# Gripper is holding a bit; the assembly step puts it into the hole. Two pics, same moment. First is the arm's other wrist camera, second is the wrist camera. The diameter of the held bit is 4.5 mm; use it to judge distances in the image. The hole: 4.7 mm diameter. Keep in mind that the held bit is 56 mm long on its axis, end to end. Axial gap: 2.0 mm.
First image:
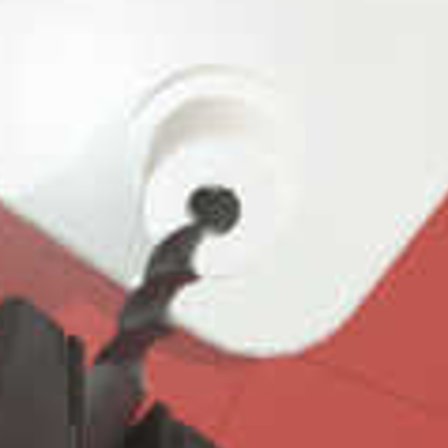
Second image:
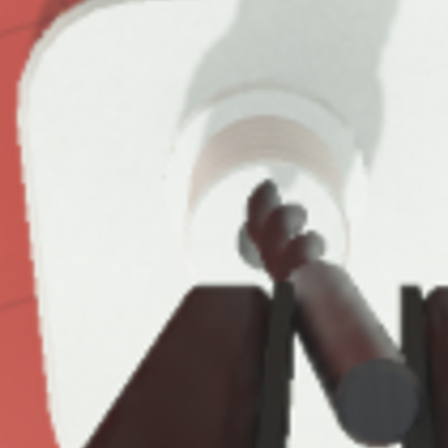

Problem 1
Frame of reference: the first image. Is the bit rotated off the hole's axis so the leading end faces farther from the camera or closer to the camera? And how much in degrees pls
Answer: closer, 2°

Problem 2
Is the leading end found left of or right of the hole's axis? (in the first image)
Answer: left

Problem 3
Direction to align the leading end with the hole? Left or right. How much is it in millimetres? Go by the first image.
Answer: right, 1.9 mm

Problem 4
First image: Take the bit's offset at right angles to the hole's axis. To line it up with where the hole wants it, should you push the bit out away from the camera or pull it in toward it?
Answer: Pull in

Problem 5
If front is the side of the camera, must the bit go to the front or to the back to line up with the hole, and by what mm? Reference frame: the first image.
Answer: To the front, 2.5 mm.
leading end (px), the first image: [187, 243]
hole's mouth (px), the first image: [213, 210]
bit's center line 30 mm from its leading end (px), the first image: [115, 387]
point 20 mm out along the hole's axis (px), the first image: [208, 289]
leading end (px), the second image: [269, 208]
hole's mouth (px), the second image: [267, 241]
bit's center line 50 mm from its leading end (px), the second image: [363, 375]
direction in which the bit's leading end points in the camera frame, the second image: [-0.15, -0.12, 0.98]
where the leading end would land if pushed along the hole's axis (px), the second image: [268, 201]
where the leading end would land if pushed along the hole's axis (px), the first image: [187, 236]

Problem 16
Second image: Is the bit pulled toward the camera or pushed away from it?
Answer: pulled

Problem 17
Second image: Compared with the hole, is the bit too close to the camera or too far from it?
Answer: Too close
